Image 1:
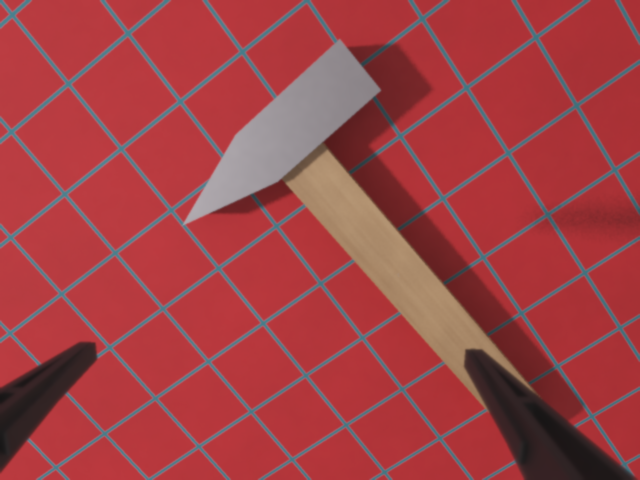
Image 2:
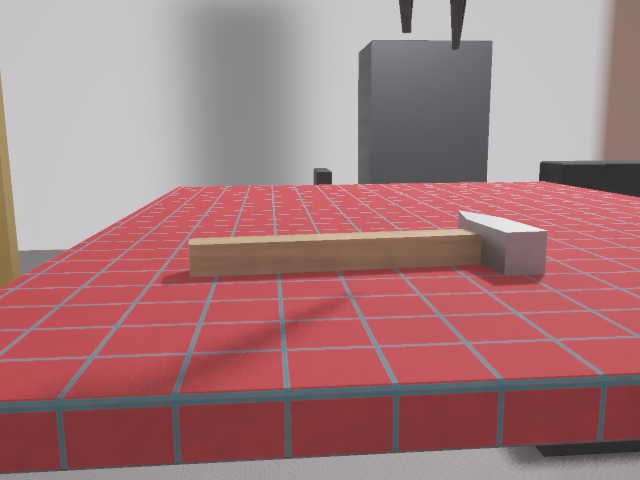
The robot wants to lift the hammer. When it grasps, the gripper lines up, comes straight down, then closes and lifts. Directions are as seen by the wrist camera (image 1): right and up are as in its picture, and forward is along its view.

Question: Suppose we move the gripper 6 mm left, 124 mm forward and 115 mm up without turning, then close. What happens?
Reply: It slips out as the fingers close.

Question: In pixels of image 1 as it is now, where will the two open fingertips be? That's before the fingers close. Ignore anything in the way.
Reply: [194, 65] and [381, 68]

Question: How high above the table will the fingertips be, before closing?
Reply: 17 mm
